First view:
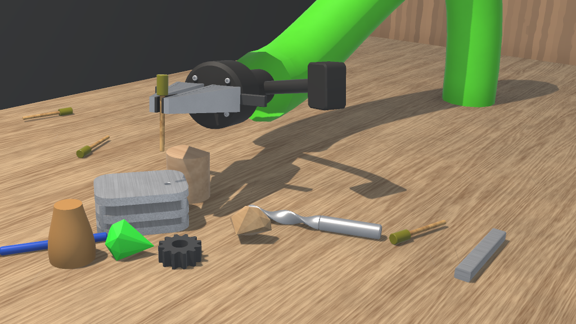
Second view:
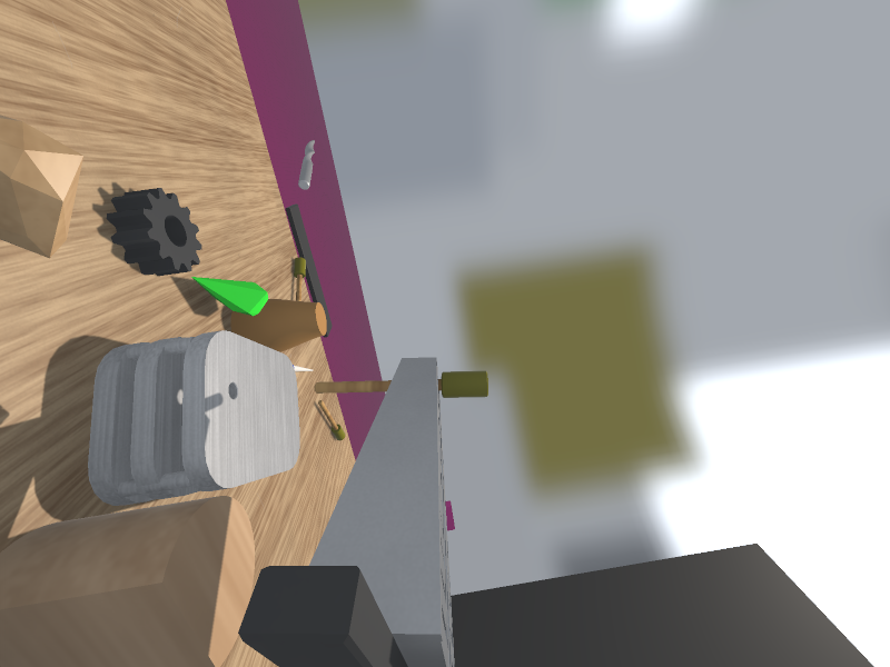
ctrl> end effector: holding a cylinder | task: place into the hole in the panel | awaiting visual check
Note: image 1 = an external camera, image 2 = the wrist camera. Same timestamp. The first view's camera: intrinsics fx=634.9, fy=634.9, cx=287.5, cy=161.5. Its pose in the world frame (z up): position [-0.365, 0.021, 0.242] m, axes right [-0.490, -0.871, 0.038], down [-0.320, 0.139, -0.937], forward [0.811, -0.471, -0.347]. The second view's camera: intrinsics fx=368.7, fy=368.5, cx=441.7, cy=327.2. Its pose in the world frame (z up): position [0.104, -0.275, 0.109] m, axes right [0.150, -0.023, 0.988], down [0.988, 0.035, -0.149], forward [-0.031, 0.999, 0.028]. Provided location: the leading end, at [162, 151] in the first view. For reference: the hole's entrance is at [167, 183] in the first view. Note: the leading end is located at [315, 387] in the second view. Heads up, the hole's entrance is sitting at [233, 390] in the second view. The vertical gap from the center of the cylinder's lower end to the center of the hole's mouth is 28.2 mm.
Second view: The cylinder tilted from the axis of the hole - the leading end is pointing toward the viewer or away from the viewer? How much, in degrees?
away, 4.0°
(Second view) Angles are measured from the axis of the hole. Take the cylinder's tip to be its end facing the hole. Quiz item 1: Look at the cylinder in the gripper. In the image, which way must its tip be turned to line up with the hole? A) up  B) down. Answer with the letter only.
B
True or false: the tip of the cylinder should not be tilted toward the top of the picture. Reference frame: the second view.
True
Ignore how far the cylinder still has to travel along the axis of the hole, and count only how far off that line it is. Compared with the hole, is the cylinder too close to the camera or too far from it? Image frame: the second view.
Too far
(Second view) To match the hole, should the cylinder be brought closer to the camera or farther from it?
Closer
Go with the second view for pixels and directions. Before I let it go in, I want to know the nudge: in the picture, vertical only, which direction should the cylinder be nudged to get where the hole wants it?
Up
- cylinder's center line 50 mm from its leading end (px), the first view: [162, 90]
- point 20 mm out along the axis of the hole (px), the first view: [167, 161]
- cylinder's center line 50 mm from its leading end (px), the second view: [451, 384]
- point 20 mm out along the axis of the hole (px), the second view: [289, 382]
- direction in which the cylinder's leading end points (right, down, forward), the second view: [-1.00, 0.03, 0.05]
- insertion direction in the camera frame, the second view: [-0.99, 0.15, -0.03]
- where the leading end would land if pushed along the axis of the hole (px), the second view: [239, 399]
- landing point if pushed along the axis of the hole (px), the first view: [163, 182]
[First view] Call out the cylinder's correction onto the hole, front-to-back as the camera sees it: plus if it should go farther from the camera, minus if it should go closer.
-2.5 mm
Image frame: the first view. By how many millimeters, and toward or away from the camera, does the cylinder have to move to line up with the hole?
2.5 mm toward the camera.
